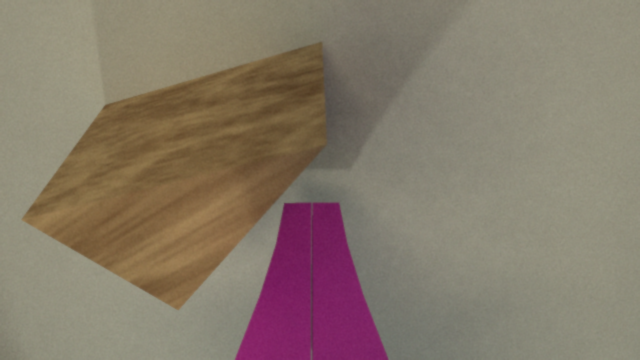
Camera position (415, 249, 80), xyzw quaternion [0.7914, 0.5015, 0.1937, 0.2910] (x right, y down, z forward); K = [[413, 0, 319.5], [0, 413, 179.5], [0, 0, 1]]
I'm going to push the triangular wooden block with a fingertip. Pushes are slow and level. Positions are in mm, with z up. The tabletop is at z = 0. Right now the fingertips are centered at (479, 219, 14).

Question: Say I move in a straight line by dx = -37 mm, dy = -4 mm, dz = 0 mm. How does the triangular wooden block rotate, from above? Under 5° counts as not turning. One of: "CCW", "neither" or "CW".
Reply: CCW
